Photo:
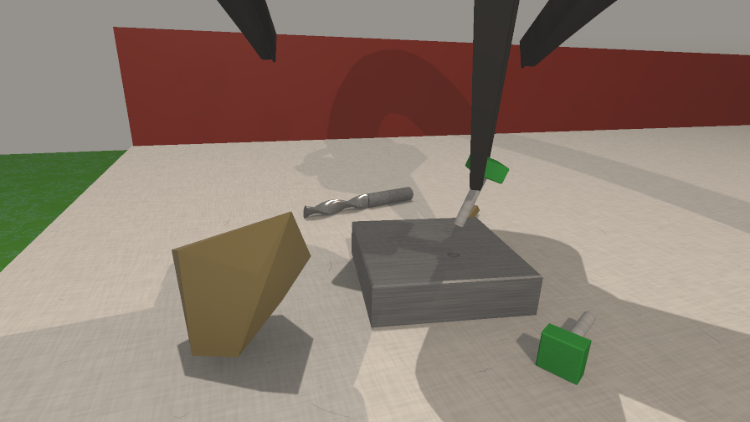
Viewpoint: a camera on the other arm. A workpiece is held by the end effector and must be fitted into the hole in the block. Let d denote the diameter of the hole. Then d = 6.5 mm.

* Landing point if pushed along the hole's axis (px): (456, 240)
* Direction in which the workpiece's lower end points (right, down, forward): [-0.36, 0.88, 0.30]
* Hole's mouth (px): (453, 254)
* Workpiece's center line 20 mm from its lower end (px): (475, 190)
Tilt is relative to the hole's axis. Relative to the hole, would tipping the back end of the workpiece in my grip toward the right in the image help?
No
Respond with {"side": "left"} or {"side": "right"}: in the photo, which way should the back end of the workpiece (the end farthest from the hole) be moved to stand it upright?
{"side": "left"}
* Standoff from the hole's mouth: 9.5 mm
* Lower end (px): (458, 224)
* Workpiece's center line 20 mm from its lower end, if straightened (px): (462, 187)
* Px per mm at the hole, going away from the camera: 0.9
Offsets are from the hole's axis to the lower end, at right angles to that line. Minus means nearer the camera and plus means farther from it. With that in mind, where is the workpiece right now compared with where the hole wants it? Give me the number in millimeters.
+18.0 mm
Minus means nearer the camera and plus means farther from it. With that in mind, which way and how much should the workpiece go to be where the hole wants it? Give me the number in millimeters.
-18.0 mm
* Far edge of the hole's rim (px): (453, 252)
